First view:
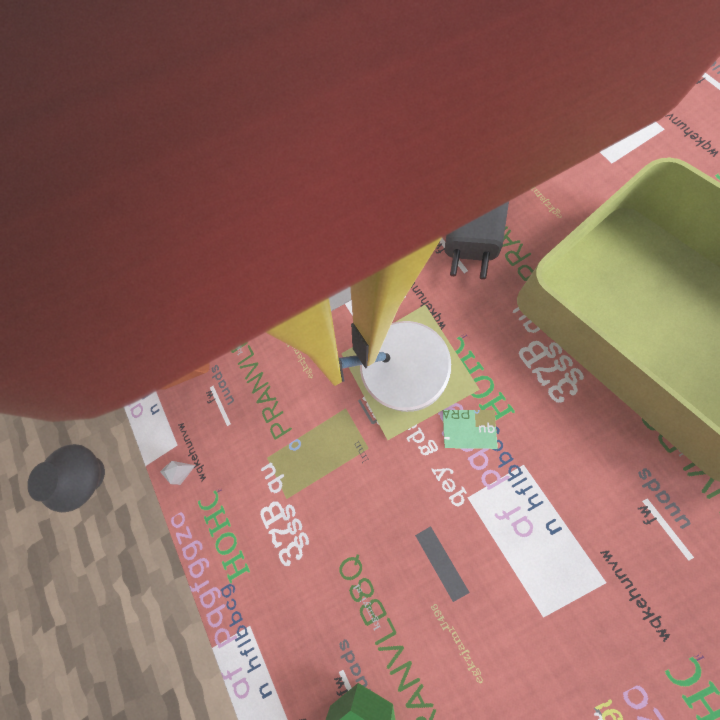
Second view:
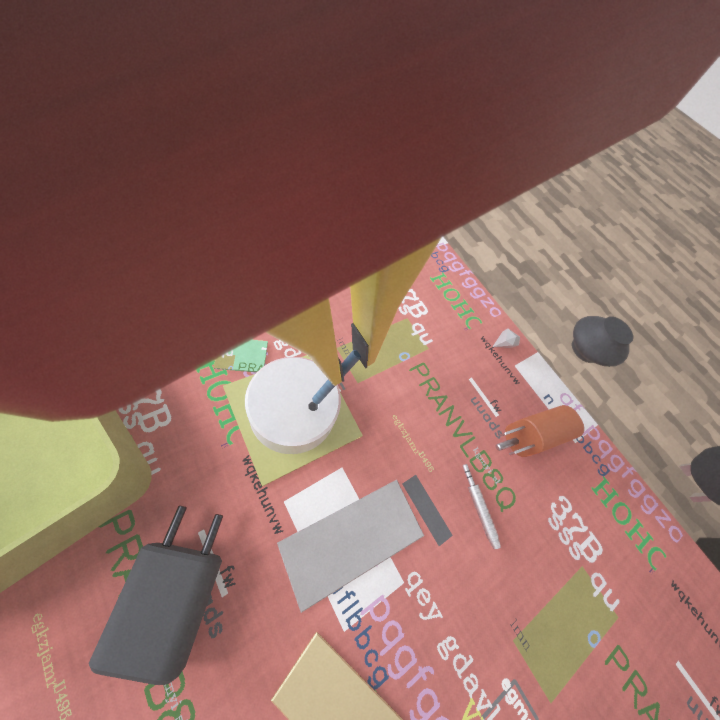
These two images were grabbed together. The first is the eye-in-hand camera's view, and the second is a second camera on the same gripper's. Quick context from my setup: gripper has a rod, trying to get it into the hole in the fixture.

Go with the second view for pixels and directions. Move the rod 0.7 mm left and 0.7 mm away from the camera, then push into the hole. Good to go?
No. That move goes the wrong way. Tilt the rod's rear end 18 deg left and 19 deg towards the camera, pivoting on its tip. Shift the rod 0.7 mm left and 0.7 mm towards the camera. Then slide it straight in.
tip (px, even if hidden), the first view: (382, 356)
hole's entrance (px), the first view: (385, 357)
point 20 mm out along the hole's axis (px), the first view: (380, 350)
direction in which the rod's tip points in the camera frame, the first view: [0.53, -0.09, 0.84]
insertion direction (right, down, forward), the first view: [0.20, 0.19, 0.96]
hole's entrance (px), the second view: (313, 406)
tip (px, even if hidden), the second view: (316, 400)
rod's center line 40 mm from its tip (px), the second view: (352, 358)
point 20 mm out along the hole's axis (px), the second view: (316, 394)
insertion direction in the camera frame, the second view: [-0.20, 0.44, 0.87]
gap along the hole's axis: 8.2 mm
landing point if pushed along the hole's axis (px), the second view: (314, 405)
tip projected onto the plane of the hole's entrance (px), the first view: (384, 358)
